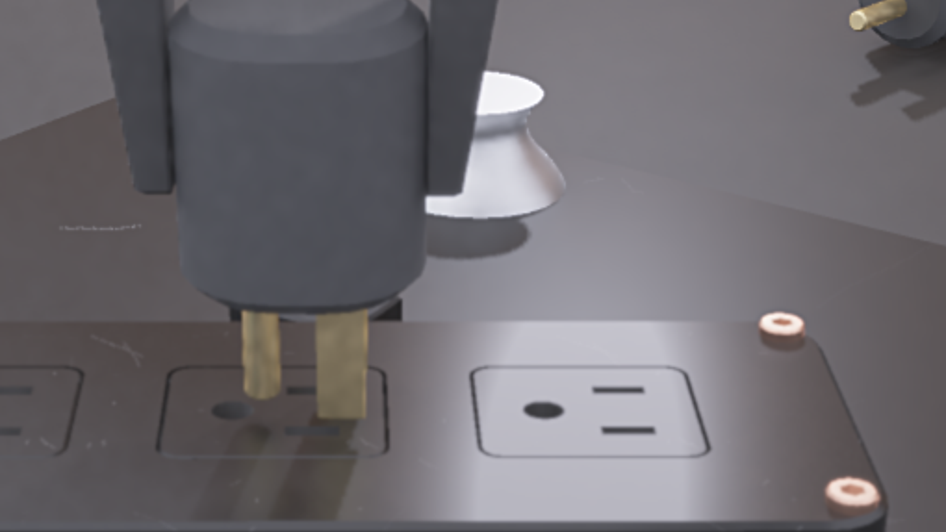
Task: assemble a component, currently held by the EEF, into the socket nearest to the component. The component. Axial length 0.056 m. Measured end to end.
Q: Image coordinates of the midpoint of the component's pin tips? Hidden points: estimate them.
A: (305, 393)

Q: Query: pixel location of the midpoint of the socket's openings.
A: (274, 410)

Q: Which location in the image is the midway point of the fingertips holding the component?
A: (300, 185)

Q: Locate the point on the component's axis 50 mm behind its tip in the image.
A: (298, 49)

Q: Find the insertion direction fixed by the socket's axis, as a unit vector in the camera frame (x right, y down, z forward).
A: [0.00, 0.90, 0.43]

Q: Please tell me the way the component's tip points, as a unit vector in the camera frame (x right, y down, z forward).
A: [0.01, 0.87, 0.49]

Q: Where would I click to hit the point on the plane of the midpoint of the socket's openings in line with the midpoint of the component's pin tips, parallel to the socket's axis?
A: (305, 412)

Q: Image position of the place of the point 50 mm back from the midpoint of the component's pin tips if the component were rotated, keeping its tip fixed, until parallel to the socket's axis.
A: (303, 40)

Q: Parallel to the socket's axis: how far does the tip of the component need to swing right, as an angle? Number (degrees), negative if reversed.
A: -1

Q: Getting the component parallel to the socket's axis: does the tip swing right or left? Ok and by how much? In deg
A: Left, 1°

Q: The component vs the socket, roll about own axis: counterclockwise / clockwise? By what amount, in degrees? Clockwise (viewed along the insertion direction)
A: Clockwise, 2°

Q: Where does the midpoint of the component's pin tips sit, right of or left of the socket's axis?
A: Right

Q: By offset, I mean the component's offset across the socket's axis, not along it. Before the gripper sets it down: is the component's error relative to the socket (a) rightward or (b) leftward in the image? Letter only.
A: a

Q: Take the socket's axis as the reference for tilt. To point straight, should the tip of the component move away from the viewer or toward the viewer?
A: toward

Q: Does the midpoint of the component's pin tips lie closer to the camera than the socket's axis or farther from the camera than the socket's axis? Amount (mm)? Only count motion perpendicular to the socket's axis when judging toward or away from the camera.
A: Closer, 1 mm

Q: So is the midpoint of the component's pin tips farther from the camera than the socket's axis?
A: No
